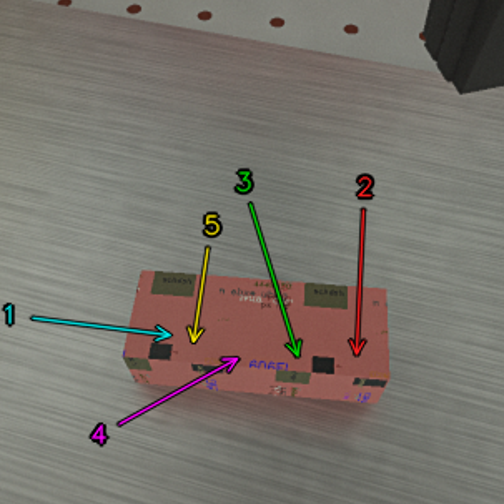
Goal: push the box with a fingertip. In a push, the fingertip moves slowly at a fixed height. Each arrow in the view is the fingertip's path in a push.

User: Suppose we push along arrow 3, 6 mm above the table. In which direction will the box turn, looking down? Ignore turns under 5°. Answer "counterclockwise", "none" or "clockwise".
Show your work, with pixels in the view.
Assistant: The push goes from (250, 203) to (297, 355).
In the view, it goes mostly down.
The center of mass is at (258, 336). Projected to the push's height, it's at (258, 344).
The push's line passes right of the center of mass.
Pushing down, right of the center of mass, turns it clockwise.
Answer: clockwise
